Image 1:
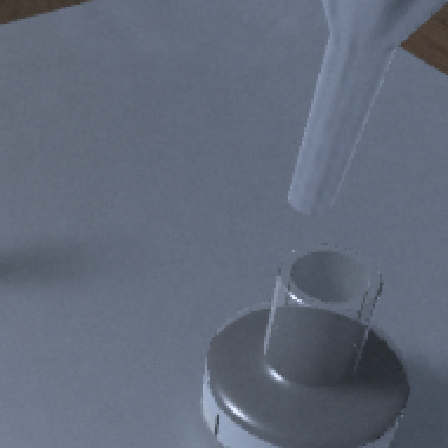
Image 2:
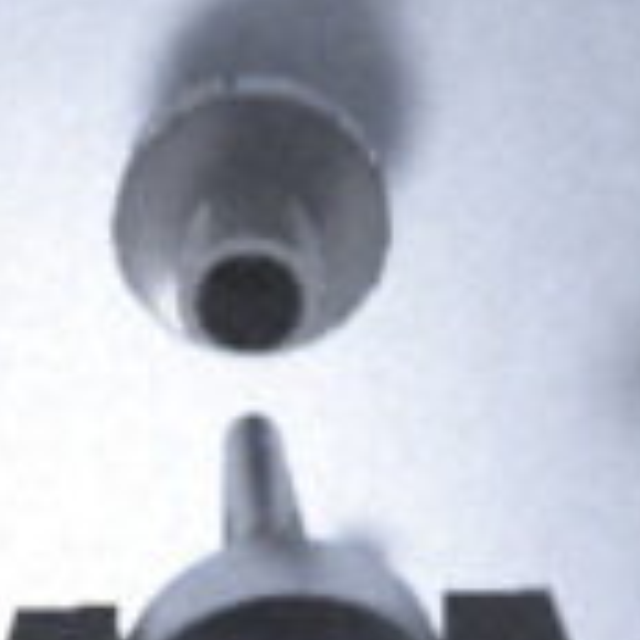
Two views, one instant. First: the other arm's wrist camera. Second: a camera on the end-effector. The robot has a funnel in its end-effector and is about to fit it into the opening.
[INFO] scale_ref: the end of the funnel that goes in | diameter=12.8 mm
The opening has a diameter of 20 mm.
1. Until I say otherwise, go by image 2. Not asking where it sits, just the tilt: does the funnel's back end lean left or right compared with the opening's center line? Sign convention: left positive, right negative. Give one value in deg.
-3
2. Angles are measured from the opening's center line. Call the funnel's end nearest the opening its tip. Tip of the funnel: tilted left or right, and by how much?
Left by 3°
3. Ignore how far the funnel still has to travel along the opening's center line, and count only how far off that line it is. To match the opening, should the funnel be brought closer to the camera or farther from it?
Closer
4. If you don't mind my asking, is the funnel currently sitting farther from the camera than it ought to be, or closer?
farther
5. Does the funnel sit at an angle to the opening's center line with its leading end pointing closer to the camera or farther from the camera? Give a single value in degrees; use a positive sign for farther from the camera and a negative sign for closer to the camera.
4
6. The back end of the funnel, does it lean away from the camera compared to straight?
No
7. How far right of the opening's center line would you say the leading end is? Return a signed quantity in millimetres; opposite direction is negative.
0.8
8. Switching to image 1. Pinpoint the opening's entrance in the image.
[330, 276]
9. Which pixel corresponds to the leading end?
[310, 201]
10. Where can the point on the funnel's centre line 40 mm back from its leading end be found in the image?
[365, 32]
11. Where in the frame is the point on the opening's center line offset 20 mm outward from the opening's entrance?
[346, 212]
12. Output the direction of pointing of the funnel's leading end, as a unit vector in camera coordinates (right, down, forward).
[-0.07, 0.63, 0.78]
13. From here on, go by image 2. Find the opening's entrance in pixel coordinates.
[249, 304]
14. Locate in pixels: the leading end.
[252, 439]
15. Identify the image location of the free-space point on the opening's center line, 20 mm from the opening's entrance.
[248, 353]
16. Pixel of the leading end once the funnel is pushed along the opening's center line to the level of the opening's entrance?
[253, 364]
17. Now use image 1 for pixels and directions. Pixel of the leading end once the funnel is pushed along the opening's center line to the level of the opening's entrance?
[291, 290]
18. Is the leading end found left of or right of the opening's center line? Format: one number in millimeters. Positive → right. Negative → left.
-8.7
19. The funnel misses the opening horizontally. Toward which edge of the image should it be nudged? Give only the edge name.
right
